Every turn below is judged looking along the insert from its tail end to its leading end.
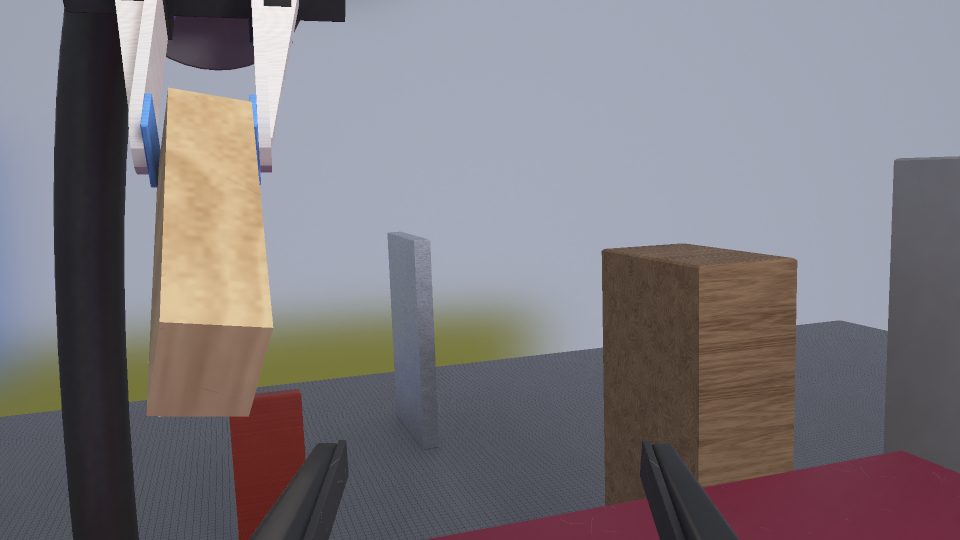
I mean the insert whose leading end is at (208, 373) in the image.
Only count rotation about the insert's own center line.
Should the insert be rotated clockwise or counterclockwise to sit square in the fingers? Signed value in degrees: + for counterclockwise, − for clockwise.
-12
